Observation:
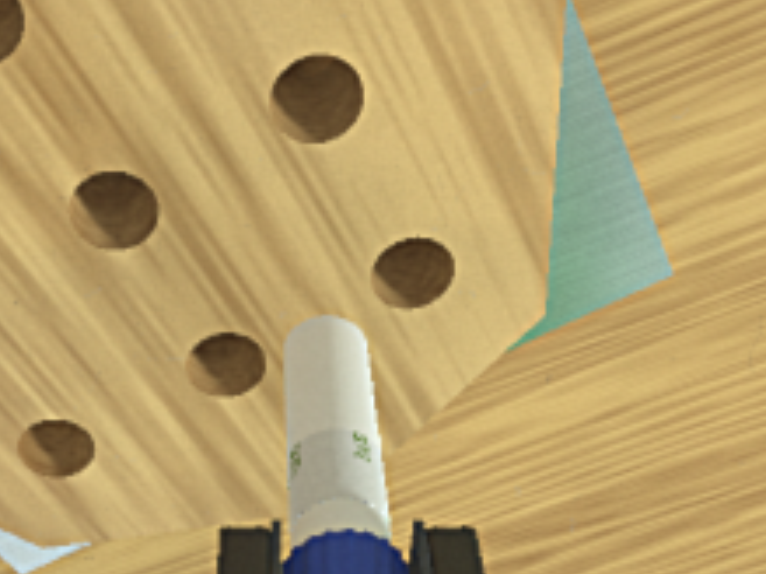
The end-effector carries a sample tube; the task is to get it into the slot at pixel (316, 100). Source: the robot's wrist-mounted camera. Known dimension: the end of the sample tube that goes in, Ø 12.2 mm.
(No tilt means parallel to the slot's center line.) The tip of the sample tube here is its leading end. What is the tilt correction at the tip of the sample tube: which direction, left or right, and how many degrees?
Left, 3.5°
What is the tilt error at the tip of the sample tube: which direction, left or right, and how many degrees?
Right, 3.5°
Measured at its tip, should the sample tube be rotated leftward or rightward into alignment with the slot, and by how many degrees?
Leftward, 3.5°
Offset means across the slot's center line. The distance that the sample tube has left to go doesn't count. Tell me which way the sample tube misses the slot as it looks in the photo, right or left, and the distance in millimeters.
Left, 6.9 millimeters
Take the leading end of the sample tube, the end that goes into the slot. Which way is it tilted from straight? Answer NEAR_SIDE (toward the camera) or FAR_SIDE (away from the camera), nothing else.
FAR_SIDE
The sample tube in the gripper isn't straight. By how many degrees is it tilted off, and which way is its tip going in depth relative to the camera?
3.2°, tip away from the camera
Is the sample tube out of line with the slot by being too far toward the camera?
No
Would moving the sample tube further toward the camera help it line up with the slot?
Yes
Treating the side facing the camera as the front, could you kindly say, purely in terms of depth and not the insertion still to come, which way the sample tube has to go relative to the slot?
Toward the front
